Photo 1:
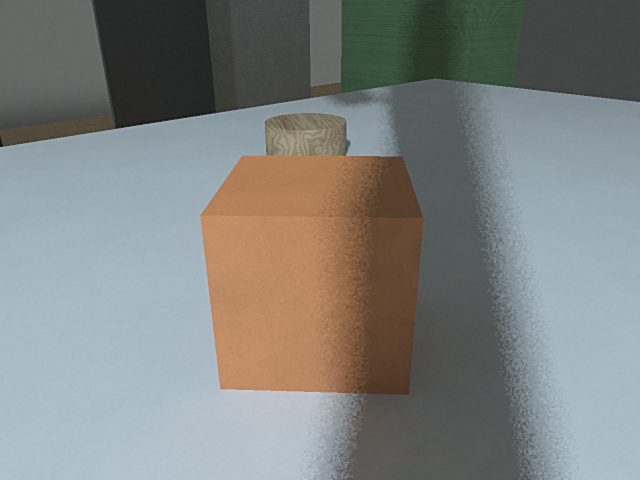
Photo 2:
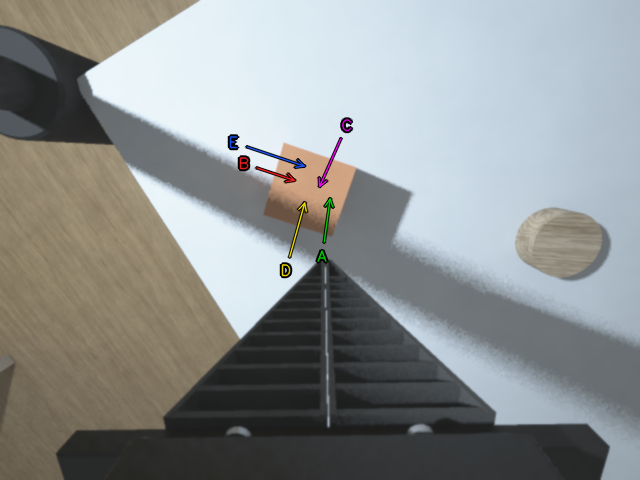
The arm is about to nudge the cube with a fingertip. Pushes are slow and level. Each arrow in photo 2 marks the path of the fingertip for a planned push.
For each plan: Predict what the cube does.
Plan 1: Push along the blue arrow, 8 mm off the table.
It slides, and turns clockwise by about 30° (seen from above).
